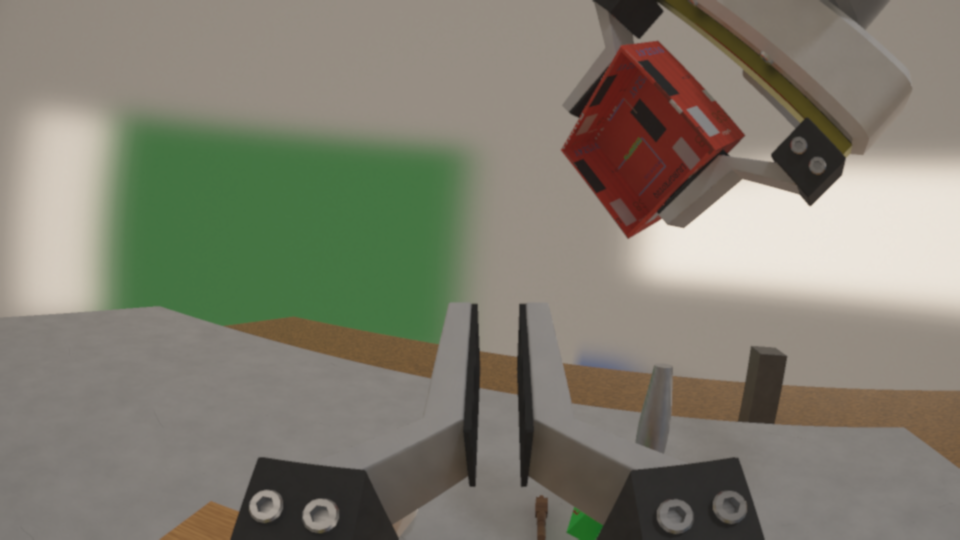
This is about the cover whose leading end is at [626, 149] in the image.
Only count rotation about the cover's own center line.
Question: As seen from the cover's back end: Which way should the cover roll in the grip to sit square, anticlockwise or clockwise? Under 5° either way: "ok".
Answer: Clockwise
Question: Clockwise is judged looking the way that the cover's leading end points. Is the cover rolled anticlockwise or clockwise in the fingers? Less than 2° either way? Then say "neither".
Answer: Anticlockwise
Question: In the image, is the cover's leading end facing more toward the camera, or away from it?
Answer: Toward
